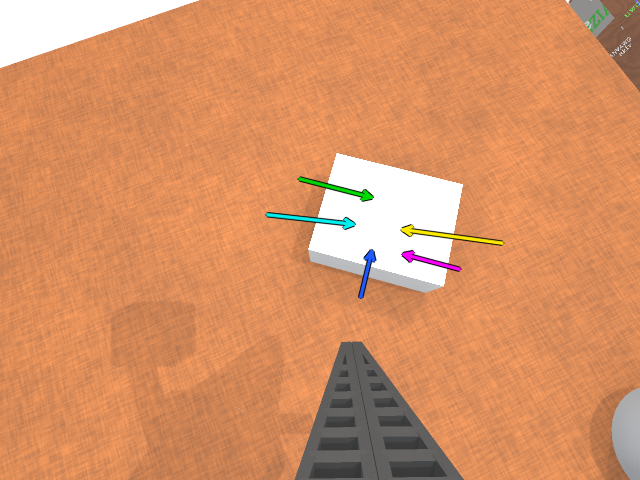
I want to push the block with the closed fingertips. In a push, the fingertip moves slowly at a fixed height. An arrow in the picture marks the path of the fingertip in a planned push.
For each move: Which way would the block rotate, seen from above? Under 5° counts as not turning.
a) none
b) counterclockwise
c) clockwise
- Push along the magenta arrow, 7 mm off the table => c
